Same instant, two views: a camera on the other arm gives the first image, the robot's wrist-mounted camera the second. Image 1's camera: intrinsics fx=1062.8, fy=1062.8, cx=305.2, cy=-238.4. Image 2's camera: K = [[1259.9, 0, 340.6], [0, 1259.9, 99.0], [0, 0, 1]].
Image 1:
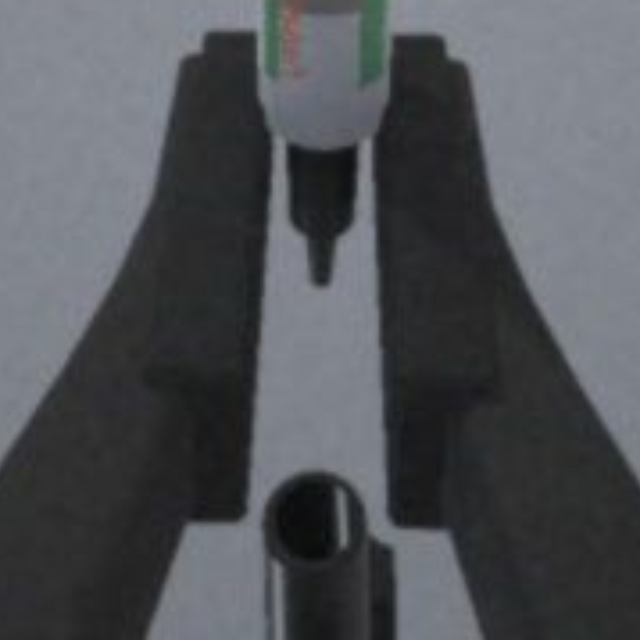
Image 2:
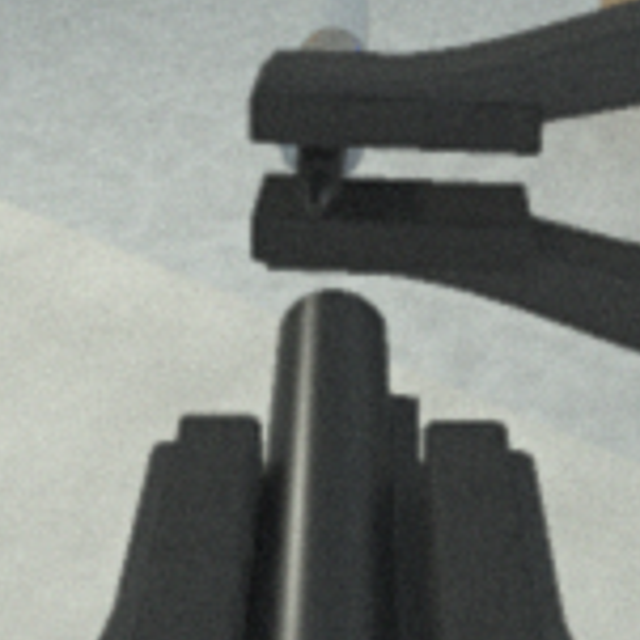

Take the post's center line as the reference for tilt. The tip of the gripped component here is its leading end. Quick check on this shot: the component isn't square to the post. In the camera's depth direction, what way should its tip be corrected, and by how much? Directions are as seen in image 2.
Away from the camera, 3°

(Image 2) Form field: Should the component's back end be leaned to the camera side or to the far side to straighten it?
The back end should be leaned 3° to the camera side.
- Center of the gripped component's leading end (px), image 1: (314, 519)
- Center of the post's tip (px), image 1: (320, 279)
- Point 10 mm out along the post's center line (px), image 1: (319, 359)
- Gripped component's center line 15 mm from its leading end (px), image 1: (319, 620)
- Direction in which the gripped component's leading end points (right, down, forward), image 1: [-0.04, -0.94, -0.34]
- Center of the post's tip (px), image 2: (314, 209)
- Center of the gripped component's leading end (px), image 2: (333, 334)
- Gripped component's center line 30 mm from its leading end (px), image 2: (324, 567)
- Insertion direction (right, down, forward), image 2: [0.03, -0.35, 0.94]
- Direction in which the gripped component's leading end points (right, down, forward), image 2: [0.02, -0.39, 0.92]
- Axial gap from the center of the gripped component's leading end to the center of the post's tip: 27.7 mm
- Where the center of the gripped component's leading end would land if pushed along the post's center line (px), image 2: (341, 208)
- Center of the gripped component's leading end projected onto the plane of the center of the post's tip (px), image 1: (317, 307)
